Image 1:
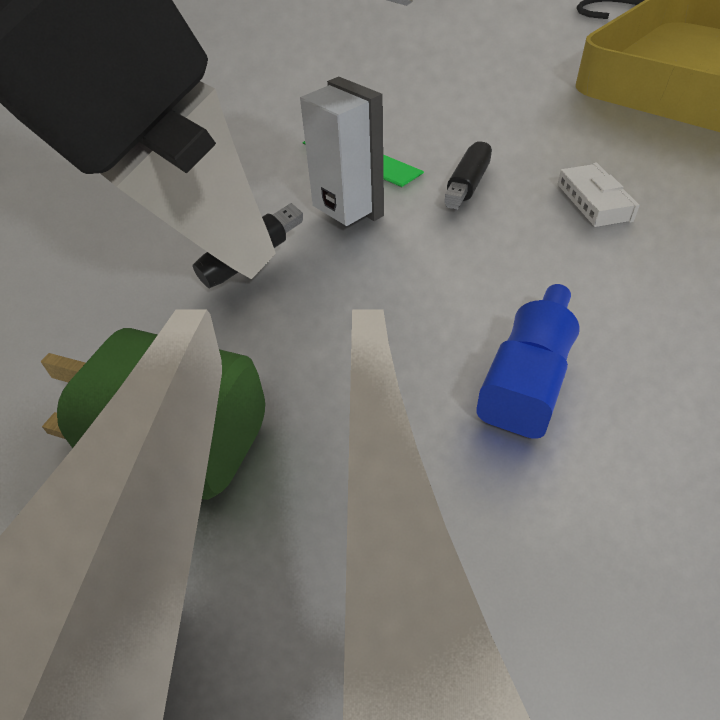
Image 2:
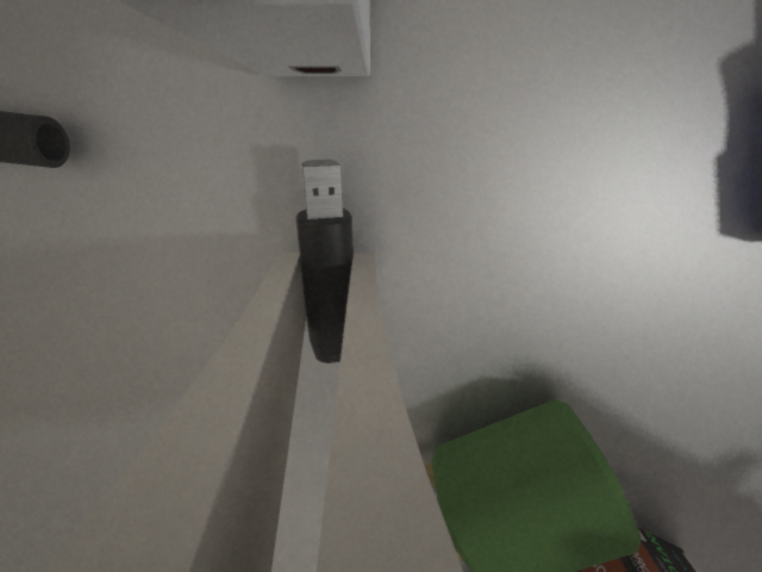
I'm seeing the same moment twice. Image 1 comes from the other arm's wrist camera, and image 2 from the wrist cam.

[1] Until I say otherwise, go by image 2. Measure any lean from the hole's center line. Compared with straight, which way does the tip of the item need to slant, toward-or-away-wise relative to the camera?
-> Away from the camera

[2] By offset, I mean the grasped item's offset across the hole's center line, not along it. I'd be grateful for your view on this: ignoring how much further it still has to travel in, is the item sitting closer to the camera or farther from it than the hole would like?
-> closer

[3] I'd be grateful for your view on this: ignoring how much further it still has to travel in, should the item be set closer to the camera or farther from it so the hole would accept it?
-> farther
